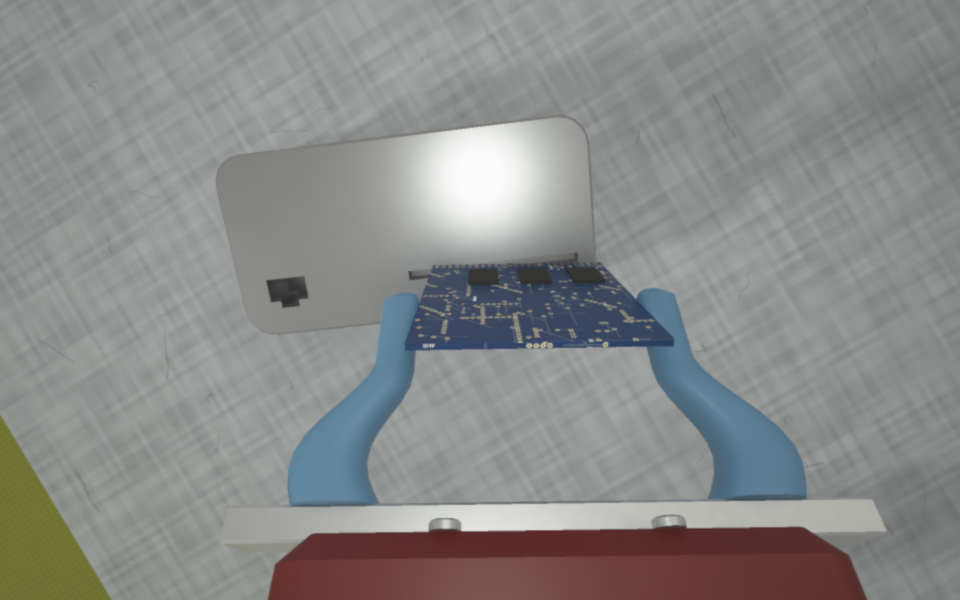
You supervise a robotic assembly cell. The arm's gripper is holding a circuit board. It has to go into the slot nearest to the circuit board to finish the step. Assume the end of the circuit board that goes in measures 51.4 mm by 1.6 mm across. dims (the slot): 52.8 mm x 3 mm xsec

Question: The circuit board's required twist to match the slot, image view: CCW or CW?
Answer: CCW

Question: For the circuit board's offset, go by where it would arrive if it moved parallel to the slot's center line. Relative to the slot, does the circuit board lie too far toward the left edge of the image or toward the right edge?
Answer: It lies too far toward the right edge.

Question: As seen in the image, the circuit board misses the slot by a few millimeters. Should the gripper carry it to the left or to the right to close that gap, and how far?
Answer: To the left, 7.3 mm

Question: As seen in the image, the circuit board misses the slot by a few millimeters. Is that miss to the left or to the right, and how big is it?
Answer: To the right, 7.3 mm

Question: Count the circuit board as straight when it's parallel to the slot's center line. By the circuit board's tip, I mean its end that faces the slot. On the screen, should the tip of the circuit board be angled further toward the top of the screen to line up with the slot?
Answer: No

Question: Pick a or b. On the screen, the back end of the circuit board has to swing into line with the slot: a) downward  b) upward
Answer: b

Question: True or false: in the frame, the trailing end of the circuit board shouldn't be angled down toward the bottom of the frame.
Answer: True
